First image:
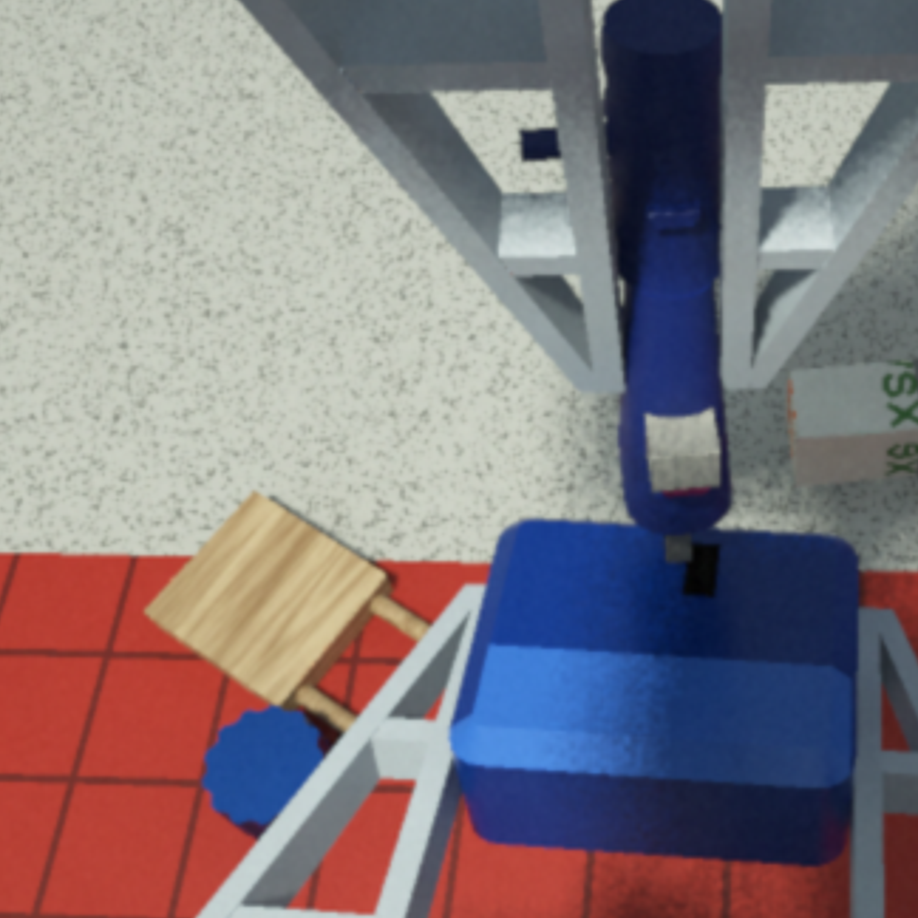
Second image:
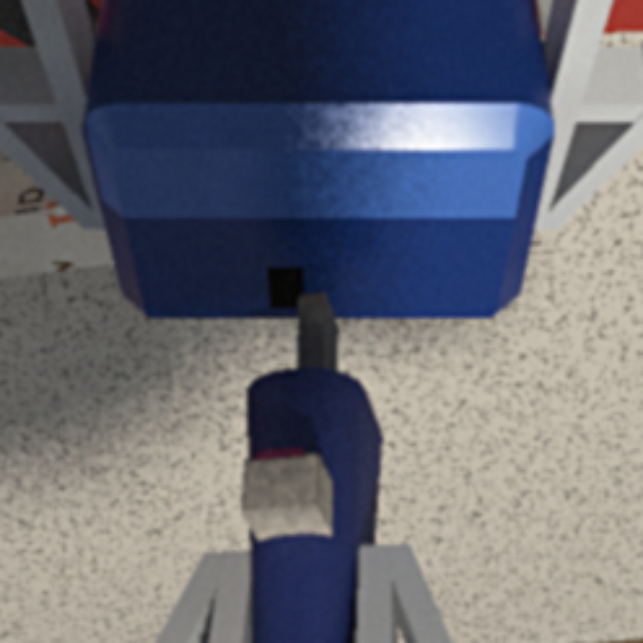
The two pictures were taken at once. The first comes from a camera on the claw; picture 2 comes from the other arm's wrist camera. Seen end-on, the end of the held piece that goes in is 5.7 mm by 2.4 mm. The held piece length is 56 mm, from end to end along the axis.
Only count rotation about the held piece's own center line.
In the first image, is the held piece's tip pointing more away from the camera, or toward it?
away
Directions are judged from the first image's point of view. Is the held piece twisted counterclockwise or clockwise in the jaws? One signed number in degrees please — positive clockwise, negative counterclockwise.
-5
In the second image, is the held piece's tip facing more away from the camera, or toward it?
away
